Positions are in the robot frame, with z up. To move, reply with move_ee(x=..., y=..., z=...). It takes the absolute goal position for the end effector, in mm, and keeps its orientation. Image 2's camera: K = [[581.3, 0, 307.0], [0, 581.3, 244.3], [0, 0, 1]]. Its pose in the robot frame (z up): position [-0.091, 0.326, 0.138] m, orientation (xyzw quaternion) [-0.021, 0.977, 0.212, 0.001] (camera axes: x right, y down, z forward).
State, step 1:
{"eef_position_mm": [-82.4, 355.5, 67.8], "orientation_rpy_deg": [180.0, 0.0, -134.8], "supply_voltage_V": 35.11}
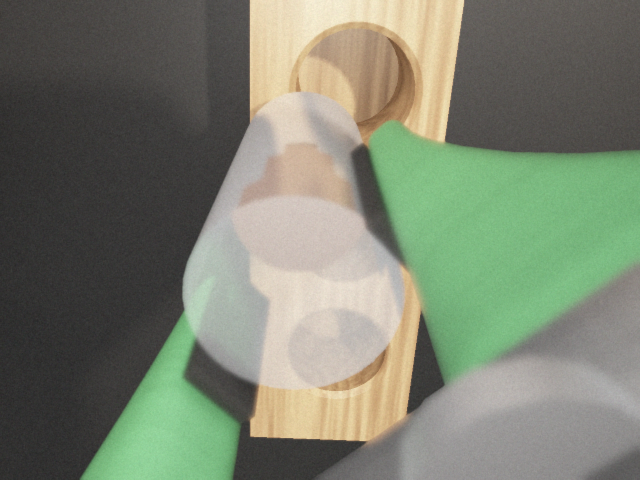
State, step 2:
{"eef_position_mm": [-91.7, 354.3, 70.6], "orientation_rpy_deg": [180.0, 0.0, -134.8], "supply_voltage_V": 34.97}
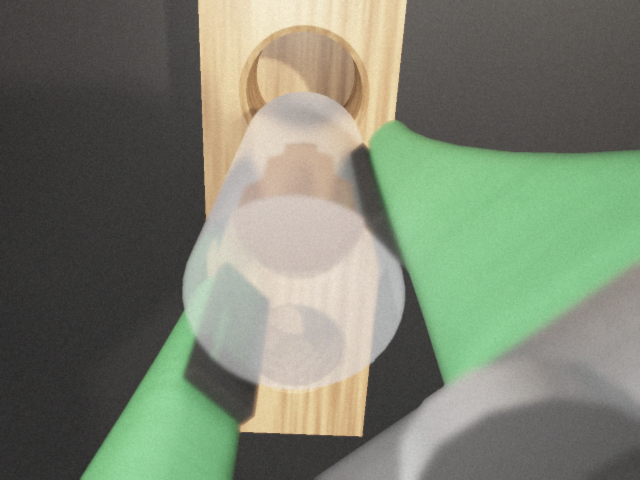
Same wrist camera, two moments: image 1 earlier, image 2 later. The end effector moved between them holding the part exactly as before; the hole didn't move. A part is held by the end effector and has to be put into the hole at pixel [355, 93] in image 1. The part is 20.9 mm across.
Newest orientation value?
[180.0, 0.0, -134.8]
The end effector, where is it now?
[-91.7, 354.3, 70.6]
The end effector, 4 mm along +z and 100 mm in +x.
move_ee(x=8.3, y=354.3, z=74.6)
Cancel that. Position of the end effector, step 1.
[-82.4, 355.5, 67.8]
